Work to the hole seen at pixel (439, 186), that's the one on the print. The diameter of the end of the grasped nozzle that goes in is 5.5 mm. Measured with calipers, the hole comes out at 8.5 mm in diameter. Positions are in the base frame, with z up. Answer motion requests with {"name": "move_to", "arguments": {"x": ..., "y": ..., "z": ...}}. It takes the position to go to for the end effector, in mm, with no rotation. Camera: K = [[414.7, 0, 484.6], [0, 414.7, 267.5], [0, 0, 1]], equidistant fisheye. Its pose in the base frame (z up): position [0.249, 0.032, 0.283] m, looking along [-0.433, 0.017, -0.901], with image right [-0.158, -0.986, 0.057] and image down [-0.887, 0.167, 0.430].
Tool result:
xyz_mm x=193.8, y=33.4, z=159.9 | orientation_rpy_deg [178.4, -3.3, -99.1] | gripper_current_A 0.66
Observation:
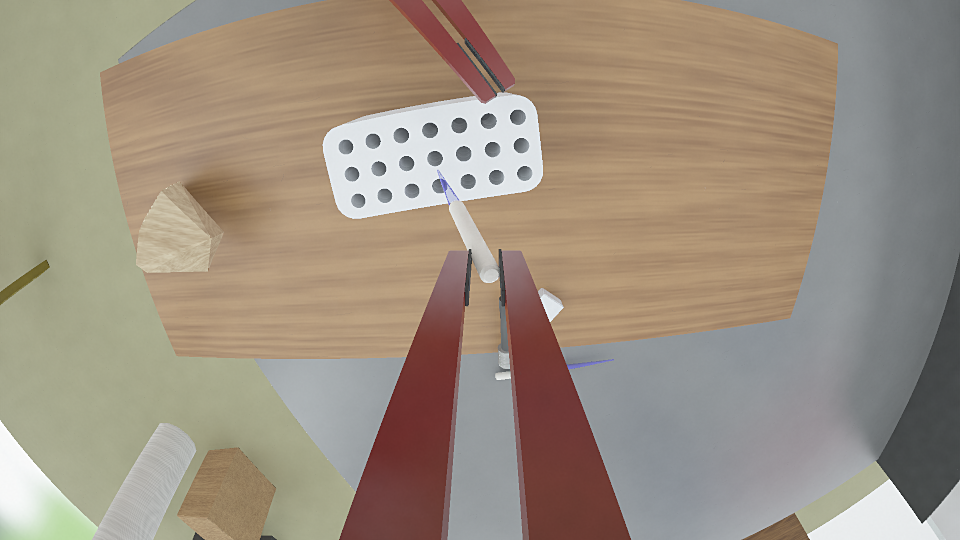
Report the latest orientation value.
[178.4, -3.3, -99.1]

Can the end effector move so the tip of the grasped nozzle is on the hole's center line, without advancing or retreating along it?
{"name": "move_to", "arguments": {"x": 184.7, "y": 34.2, "z": 159.9}}
